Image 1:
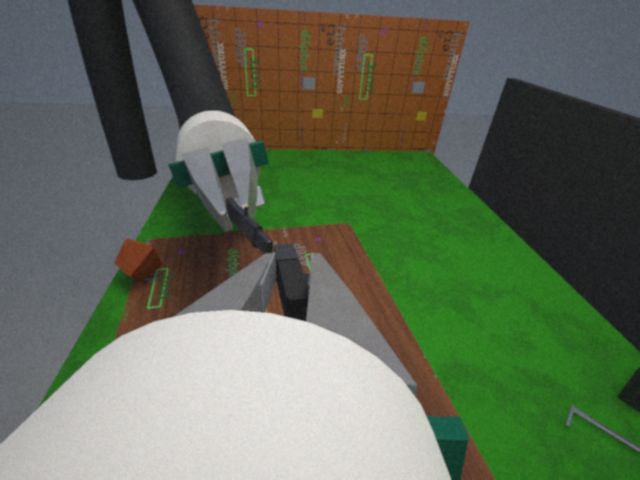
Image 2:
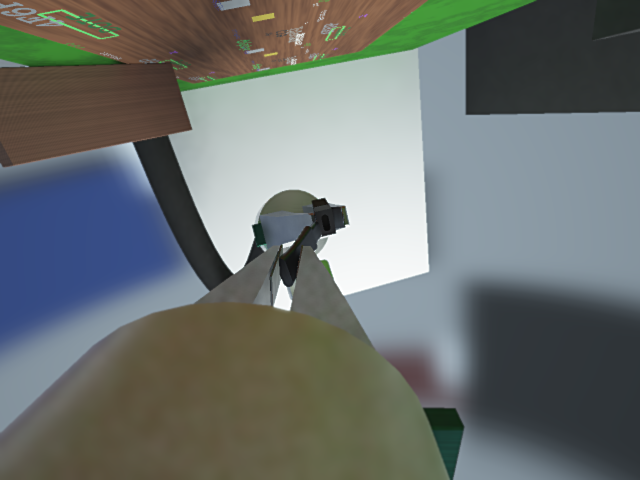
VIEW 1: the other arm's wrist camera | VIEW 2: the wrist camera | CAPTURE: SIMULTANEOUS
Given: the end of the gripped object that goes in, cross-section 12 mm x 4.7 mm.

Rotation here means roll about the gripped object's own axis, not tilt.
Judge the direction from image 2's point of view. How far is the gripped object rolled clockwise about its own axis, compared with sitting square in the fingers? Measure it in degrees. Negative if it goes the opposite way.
-18

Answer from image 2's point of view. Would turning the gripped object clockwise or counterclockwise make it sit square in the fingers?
Clockwise

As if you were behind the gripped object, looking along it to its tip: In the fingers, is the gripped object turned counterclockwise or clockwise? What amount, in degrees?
Counterclockwise, 18 degrees
